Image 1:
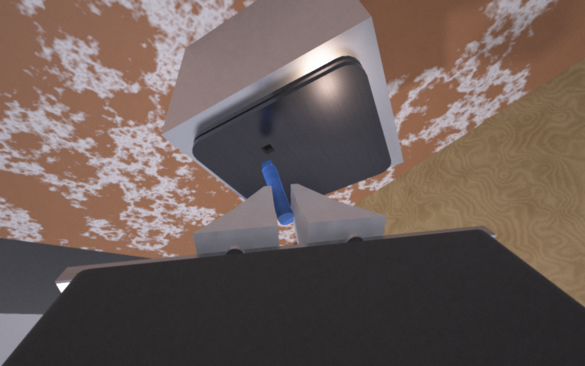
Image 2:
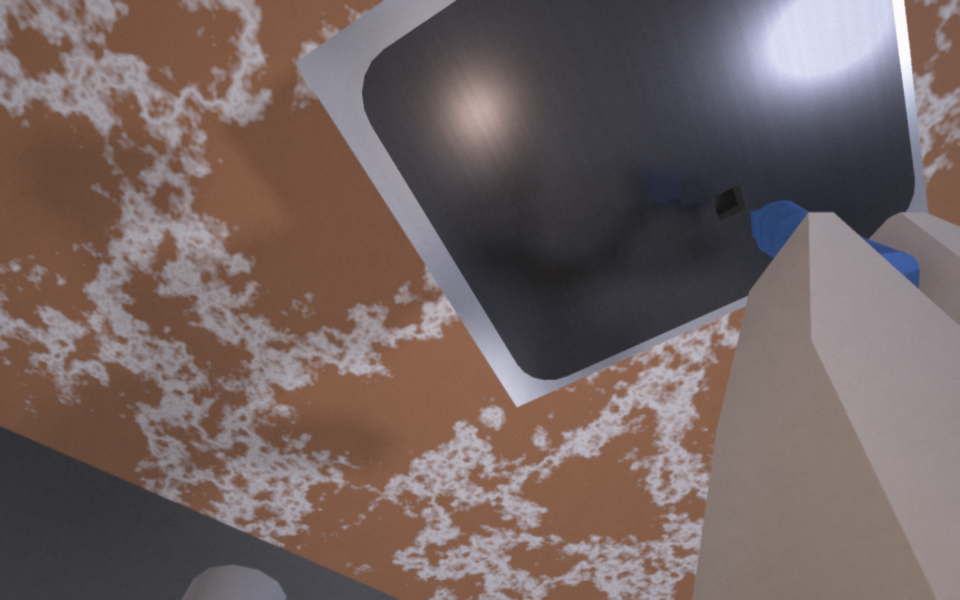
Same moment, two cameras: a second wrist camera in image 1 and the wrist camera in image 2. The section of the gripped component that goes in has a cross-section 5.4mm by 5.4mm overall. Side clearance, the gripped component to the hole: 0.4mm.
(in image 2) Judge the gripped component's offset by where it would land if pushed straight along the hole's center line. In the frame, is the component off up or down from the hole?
down

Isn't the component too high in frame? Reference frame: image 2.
No

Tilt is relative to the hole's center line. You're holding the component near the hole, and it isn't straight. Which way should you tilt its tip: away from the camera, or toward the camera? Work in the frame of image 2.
toward

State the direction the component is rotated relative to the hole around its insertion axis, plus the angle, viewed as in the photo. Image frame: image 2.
clockwise, 11°

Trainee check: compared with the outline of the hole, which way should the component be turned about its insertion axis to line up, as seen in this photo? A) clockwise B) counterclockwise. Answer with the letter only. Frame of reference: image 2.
B

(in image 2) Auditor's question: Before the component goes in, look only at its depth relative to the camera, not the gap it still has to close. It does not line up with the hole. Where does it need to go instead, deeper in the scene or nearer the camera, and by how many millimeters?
Nearer the camera, 1.2 mm

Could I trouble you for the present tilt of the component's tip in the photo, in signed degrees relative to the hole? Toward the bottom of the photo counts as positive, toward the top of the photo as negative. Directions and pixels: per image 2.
-5°

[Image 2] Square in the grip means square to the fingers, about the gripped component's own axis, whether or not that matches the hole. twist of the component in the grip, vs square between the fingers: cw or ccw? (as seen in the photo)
ccw
